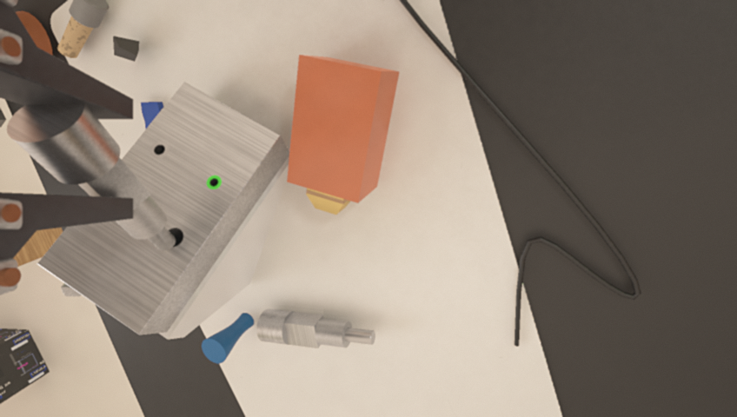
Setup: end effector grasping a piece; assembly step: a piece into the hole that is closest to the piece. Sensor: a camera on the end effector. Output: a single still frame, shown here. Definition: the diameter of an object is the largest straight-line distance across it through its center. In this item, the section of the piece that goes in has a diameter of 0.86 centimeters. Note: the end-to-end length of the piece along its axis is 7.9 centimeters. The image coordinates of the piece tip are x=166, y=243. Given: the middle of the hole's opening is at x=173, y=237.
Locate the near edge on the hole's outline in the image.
x=182, y=240

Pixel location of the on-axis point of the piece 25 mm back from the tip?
x=138, y=214

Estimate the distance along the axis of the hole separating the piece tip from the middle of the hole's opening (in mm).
6.2

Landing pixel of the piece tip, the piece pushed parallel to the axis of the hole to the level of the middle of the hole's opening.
x=173, y=245

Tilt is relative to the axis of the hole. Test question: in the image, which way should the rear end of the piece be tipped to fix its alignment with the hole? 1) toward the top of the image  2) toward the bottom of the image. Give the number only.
2

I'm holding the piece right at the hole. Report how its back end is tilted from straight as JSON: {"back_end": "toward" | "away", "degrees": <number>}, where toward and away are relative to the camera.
{"back_end": "away", "degrees": 7}

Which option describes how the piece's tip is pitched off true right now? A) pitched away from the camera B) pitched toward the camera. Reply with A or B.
B

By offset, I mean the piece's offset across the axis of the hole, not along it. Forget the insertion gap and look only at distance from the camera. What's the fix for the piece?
Move it away from the camera.

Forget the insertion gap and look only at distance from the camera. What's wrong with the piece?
Too close to the camera.
